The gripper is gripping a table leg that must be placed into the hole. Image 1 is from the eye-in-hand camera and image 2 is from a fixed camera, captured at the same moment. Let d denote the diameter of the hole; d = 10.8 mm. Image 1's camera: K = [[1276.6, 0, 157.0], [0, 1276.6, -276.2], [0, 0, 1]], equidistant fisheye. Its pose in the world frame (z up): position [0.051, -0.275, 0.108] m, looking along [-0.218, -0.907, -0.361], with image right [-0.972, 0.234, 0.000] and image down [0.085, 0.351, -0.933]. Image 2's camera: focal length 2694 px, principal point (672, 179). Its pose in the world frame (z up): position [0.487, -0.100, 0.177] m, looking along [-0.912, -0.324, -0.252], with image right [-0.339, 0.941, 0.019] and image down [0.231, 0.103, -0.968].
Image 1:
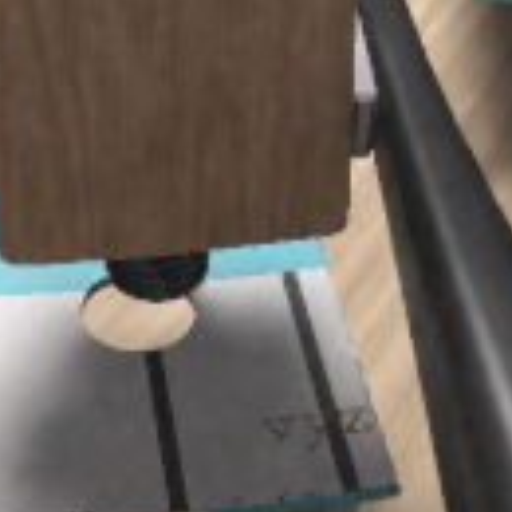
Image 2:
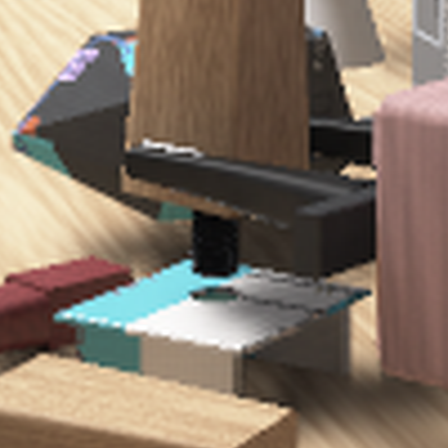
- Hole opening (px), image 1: (138, 308)
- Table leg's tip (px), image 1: (157, 265)
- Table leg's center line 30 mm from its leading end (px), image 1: (154, 17)
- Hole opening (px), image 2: (216, 294)
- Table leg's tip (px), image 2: (214, 270)
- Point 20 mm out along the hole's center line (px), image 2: (213, 197)
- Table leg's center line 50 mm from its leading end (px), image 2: (222, 28)
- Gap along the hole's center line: 4.2 mm
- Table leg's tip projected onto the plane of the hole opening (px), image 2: (215, 290)
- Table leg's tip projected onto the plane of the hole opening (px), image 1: (157, 294)
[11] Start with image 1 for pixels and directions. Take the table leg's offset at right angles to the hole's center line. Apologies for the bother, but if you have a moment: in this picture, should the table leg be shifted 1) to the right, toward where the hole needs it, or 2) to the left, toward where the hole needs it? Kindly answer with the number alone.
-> 2
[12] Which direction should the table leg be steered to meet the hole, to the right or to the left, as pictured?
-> It should be steered to the left.
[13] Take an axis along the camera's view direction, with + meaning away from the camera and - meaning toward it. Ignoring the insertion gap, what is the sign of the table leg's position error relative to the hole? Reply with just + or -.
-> +
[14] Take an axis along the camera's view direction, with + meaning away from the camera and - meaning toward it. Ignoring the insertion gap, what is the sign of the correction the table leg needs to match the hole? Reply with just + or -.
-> -
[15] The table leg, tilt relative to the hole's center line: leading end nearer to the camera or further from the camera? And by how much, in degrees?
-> Further, 4 degrees
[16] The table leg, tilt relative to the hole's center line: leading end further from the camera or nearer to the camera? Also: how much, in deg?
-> Further, 4 degrees
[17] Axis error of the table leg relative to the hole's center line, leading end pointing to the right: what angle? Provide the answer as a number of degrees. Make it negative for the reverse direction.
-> 0
